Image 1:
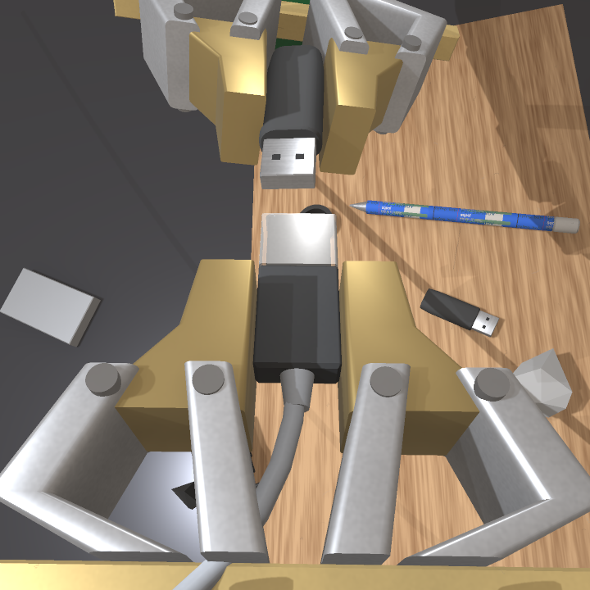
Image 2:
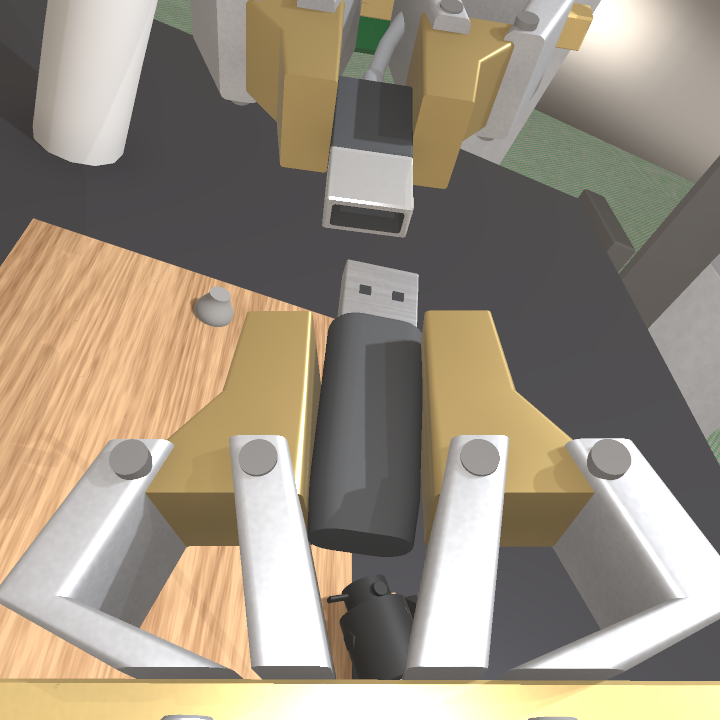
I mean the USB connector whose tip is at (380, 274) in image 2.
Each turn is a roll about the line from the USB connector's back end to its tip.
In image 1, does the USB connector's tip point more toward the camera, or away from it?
Toward
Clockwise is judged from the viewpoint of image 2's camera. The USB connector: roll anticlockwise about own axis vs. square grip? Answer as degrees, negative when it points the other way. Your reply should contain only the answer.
-13
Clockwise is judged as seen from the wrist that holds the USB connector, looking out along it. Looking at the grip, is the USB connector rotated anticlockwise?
No
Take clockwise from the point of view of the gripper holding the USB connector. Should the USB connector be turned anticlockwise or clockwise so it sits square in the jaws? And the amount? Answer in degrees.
13° anticlockwise
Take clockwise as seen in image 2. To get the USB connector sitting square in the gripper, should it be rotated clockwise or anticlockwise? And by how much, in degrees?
13° anticlockwise
